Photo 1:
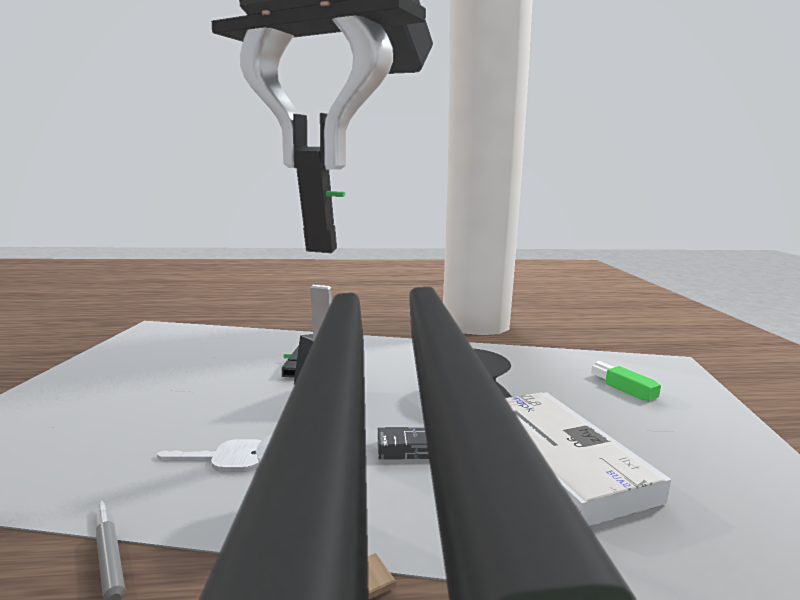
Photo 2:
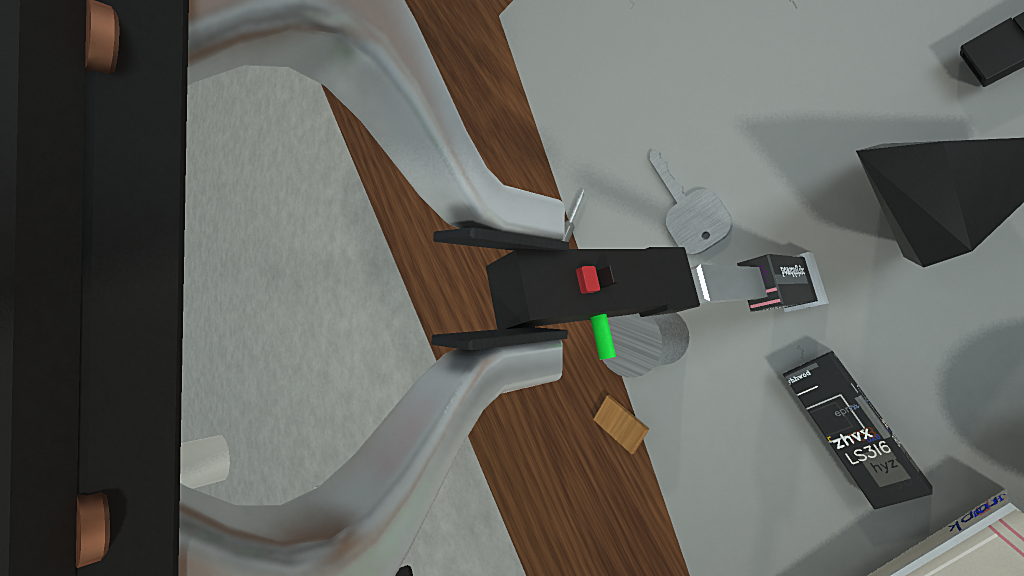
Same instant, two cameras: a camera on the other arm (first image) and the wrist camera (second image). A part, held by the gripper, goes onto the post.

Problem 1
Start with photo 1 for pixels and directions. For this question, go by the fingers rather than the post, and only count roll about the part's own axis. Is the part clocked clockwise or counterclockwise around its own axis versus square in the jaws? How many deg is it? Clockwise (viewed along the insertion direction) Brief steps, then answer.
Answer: Across its leading end, its midline runs from (308, 248) to (334, 250)
Square in the fingers, that would run from (310, 247) to (333, 252)
So it's rolled about 15° counterclockwise
=> counterclockwise, 15°

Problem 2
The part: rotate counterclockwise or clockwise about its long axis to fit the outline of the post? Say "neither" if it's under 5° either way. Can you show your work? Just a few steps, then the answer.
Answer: Across its leading end, its midline runs from (308, 248) to (334, 250)
Matched to the post, that would run from (308, 248) to (334, 250)
So it's rolled about 0°
=> neither

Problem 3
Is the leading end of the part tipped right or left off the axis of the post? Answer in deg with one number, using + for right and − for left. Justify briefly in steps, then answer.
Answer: Leading end at (321, 249)
50 mm back along its center line: (311, 155)
If it were straight, that would be at (316, 153)
The difference has a component of 5.0 px left
At about 2.03 px/mm, that's 5.0 / 2.03 = 2.5 mm
Its tail end leans asin(2.5 / 50) = 3° that way, so its leading end points right
=> 3

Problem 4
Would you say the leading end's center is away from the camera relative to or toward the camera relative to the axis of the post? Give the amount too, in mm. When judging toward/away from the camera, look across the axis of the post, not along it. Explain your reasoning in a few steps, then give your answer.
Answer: Photo 1: leading end at (321, 249), post at (320, 285)
Photo 2: leading end at (679, 280), post at (697, 284)
Let g be the gap along the axis, d the offset away from photo 1's camera, and s the offset to the right in photo 1
s ≈ 1.7 mm
In photo 1 it looks 19.4 mm out along the axis: 0.94 g + 0.33 d = 19.4
In photo 2 it looks 4.3 mm out along the axis: 0.42 g - 0.72 d - 0.55 s = 4.3
Solving: g = 19.2 mm, d = 4.0 mm
=> away, 4.0 mm

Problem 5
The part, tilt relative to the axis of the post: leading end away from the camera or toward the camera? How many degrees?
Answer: away, 7°

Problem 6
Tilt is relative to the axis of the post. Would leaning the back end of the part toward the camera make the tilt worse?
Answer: Yes
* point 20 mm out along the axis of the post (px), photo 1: (318, 250)
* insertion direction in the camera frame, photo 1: [0.00, 0.93, 0.36]
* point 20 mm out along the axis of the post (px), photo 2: (662, 284)
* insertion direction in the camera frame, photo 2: [0.73, -0.01, 0.69]
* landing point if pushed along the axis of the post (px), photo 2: (712, 280)
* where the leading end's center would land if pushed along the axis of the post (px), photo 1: (323, 283)

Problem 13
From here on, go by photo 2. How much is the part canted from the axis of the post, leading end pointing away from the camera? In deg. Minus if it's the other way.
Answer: -7

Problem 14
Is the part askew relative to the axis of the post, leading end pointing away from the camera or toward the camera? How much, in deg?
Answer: toward, 7°
